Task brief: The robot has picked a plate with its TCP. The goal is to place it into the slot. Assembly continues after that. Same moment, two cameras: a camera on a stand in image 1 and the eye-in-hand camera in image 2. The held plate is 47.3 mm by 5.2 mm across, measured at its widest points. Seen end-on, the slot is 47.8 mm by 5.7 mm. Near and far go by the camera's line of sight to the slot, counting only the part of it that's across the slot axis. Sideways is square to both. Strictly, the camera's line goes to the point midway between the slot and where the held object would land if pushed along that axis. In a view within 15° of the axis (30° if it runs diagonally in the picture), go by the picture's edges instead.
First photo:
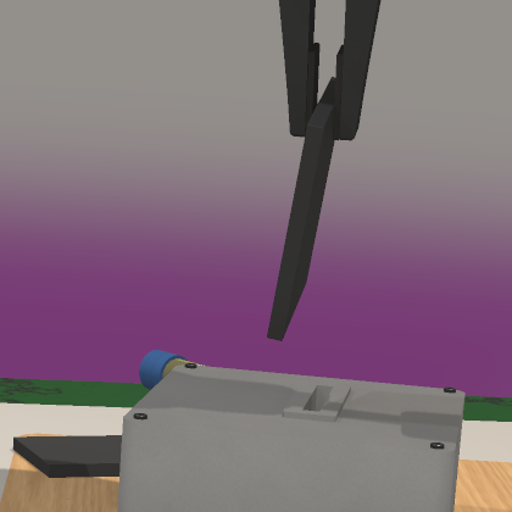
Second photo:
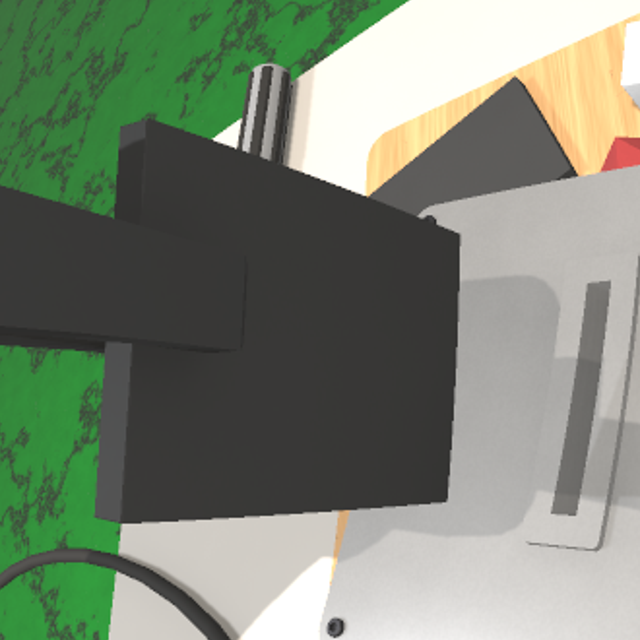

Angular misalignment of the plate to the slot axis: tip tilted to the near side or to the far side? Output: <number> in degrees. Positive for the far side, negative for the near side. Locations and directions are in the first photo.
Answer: 18
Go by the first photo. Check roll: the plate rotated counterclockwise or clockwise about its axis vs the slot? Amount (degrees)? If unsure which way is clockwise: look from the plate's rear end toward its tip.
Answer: Clockwise, 1°
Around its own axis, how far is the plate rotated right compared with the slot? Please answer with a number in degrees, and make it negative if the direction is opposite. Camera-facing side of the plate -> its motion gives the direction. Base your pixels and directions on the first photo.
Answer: -1
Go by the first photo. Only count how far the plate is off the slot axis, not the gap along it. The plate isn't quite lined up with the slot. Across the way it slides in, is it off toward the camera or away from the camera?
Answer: toward
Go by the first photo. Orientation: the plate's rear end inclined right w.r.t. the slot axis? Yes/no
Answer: Yes
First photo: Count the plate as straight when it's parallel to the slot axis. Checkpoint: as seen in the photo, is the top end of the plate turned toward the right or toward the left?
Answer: right
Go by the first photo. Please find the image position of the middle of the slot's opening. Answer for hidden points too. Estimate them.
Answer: [318, 397]
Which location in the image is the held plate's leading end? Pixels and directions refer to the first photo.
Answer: [287, 310]
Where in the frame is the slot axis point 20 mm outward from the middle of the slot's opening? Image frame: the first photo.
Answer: [323, 339]
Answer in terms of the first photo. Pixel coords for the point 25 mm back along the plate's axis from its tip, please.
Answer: [300, 242]
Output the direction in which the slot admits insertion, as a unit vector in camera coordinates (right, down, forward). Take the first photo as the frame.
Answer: [-0.06, 0.98, 0.20]
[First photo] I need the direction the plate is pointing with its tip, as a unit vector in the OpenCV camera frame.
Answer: [-0.13, 0.86, 0.50]
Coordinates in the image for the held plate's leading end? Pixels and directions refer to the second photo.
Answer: [444, 366]
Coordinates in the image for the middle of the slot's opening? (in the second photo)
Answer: [584, 394]
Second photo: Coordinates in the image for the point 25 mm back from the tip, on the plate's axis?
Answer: [365, 354]
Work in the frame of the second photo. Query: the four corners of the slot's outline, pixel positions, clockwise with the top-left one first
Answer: [587, 282], [611, 280], [576, 516], [550, 514]
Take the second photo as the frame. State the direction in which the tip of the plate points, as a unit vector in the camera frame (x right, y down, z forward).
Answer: [0.77, 0.06, 0.64]
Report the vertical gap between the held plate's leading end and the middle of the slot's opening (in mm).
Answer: 29.8 mm
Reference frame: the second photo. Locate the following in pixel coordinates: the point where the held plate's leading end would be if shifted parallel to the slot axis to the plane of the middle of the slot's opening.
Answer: [527, 421]
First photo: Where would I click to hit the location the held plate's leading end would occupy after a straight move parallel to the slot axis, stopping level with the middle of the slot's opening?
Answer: [280, 397]
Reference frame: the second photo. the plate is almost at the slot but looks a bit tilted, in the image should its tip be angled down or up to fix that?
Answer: its tip should be angled down.
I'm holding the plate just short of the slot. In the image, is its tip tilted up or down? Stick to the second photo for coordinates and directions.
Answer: Up
